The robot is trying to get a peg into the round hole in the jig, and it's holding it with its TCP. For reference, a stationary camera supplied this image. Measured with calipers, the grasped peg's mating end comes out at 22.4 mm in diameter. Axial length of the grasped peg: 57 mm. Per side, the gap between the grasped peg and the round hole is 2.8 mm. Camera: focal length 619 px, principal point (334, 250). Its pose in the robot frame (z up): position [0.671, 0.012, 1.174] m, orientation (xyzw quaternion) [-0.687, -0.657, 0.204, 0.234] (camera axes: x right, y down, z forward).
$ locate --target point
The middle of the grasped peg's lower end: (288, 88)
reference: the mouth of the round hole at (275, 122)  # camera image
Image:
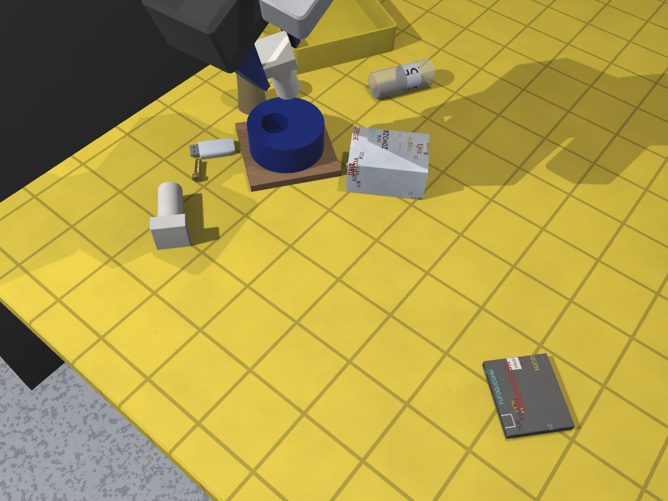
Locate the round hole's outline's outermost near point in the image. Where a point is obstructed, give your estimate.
(275, 132)
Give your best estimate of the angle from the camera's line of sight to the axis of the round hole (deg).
48
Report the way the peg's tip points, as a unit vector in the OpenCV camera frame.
[0.15, 0.30, 0.94]
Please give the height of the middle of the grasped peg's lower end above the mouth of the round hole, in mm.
48.5
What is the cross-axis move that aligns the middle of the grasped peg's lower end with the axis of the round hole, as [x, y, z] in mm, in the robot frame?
[-8.9, -14.2, 0.0]
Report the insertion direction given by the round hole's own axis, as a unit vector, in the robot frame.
[0.00, 0.00, -1.00]
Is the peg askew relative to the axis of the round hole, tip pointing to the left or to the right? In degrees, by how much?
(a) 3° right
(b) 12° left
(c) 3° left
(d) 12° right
d
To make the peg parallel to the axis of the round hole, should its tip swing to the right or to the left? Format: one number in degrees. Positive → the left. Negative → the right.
12
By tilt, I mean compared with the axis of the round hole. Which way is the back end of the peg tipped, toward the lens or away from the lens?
Toward the lens
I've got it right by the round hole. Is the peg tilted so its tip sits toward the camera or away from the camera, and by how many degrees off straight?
Tip away from the camera, 18°
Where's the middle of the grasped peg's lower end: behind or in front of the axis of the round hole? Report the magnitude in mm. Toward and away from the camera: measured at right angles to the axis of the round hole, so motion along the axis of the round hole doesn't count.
9.4 mm in front
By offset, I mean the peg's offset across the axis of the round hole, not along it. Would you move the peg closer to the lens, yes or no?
No
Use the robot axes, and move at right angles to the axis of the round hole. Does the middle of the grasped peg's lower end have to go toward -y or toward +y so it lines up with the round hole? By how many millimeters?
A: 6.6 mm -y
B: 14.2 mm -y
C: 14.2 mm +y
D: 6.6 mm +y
B
